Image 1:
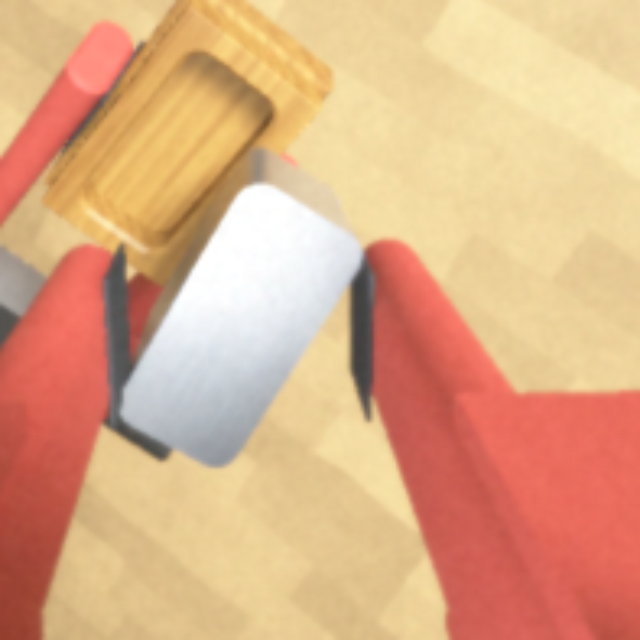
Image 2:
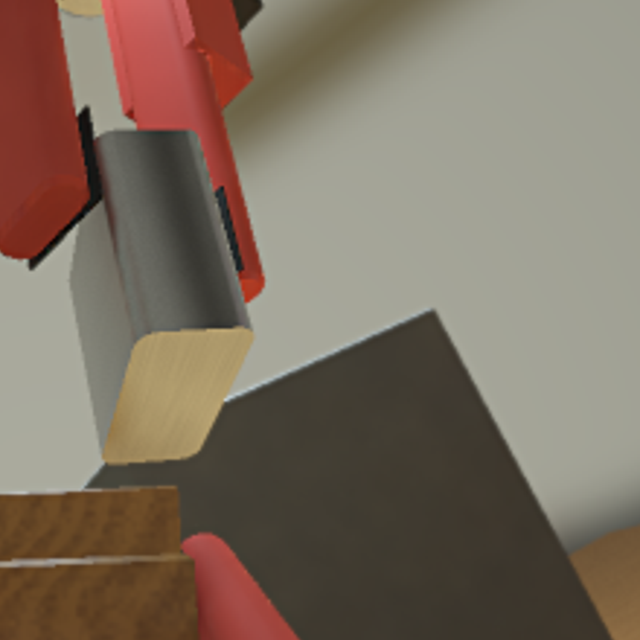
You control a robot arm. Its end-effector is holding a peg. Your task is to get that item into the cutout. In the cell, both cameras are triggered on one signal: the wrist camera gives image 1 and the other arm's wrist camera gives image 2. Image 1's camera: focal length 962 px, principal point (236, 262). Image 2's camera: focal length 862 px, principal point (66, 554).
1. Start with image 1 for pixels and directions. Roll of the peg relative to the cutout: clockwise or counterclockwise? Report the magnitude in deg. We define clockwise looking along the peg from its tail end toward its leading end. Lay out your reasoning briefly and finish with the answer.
Across its leading end, its midline runs from (195, 235) to (286, 287)
Matched to the cutout, that would run from (199, 228) to (282, 293)
So it's rolled about 8° counterclockwise
Final answer: Counterclockwise, 8 deg
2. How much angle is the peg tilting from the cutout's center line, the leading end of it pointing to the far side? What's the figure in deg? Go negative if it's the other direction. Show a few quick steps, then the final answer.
If it were straight, the peg would be seen about 30° from end-on
It's seen about 14° from end-on
Its tail end leans 30 - 14 = 16° to the near side, so its leading end points to the far side
Final answer: 16
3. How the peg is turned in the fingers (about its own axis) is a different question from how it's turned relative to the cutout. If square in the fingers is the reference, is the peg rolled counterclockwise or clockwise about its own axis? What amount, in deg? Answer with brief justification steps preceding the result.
Across its leading end, its midline runs from (195, 235) to (286, 287)
Square in the fingers, that would run from (188, 262) to (294, 260)
So it's rolled about 32° clockwise
Final answer: Clockwise, 32 deg
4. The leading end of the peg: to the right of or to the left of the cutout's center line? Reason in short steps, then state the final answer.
Leading end at (241, 261), cutout at (174, 158)
Gap along the axis ≈ 20.0 mm
Pushed straight in, it lands at (249, 212)
Its miss has a component of 86.5 px right
Scale that way ≈ 4.94 px/mm
Offset = 86.5 / 4.94 = 17.5 mm
Final answer: Right
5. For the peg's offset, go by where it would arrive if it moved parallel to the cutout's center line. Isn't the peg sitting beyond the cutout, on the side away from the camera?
Yes
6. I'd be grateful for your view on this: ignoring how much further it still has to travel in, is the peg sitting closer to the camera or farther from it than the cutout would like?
farther
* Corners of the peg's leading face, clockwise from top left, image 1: (252, 139), (344, 194), (231, 375), (141, 325)
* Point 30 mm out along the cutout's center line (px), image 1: (149, 228)
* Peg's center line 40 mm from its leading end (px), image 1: (237, 327)
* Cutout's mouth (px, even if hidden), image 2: (66, 520)
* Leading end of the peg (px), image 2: (170, 403)
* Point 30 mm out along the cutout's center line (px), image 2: (60, 353)
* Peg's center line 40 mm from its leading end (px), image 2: (130, 228)
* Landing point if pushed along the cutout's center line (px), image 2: (176, 516)
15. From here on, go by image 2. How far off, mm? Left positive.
-18.9 mm
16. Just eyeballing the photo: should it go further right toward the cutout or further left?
It should go further left.
